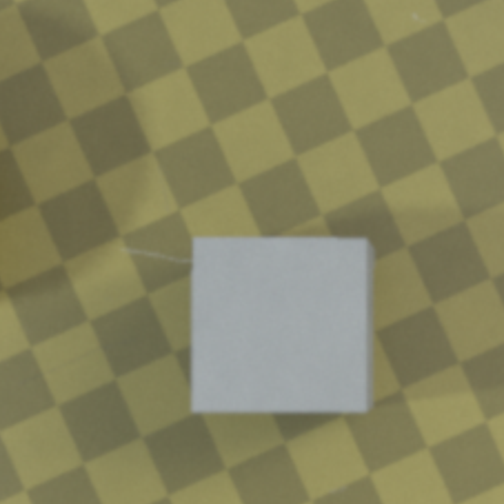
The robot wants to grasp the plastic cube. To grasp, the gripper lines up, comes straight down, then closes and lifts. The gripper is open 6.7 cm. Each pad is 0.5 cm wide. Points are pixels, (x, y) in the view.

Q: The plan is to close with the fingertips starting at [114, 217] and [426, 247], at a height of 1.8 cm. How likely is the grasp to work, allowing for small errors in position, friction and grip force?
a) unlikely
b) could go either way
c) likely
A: a
